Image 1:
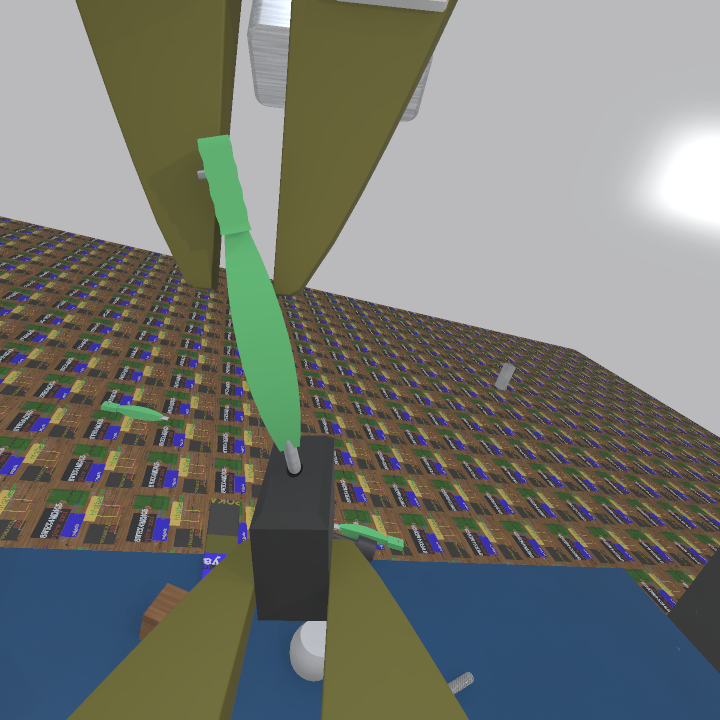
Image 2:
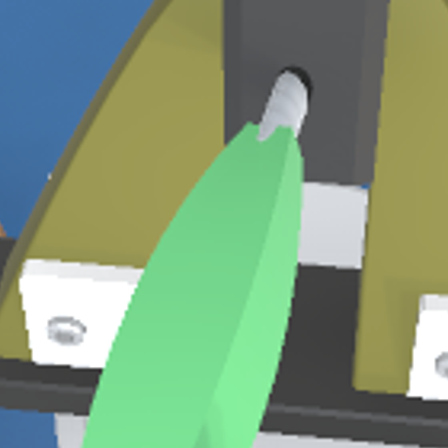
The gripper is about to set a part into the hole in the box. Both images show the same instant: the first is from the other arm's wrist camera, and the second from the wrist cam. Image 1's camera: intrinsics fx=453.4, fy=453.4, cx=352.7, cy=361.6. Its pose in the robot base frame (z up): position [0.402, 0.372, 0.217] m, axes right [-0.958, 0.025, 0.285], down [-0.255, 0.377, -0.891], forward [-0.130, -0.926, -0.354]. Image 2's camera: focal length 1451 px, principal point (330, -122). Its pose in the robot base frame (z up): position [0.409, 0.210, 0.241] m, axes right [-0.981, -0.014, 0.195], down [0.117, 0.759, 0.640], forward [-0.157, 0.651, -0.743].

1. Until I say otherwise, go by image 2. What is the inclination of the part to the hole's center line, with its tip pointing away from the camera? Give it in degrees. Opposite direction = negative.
0
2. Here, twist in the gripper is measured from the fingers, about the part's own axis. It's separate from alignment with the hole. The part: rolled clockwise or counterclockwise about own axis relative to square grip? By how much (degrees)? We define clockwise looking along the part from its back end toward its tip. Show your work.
Across its tip, its midline runs from (278, 91) to (307, 92)
Square in the fingers, that would run from (278, 88) to (307, 95)
So it's rolled about 14° counterclockwise
Answer: Counterclockwise, 14°
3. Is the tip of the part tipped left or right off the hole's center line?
Right
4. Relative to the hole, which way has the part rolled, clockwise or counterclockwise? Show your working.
Across its tip, its midline runs from (278, 91) to (307, 92)
Matched to the hole, that would run from (278, 88) to (307, 95)
So it's rolled about 14° counterclockwise
Answer: Counterclockwise
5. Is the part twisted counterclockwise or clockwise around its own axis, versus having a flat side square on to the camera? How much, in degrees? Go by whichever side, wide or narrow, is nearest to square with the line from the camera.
Counterclockwise, 26°
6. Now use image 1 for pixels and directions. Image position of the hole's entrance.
(294, 468)
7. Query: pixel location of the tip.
(294, 467)
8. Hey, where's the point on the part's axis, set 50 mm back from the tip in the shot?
(226, 192)
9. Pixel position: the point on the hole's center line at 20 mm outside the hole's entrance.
(290, 373)
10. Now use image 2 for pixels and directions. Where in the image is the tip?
(292, 91)
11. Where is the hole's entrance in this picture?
(293, 88)
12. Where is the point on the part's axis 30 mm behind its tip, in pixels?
(170, 430)
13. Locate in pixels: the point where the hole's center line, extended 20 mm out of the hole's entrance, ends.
(266, 306)
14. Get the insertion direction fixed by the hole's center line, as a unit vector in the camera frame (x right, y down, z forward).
[0.08, -0.66, 0.75]
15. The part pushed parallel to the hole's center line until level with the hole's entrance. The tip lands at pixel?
(293, 88)
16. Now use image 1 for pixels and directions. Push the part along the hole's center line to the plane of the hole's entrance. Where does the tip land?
(294, 468)
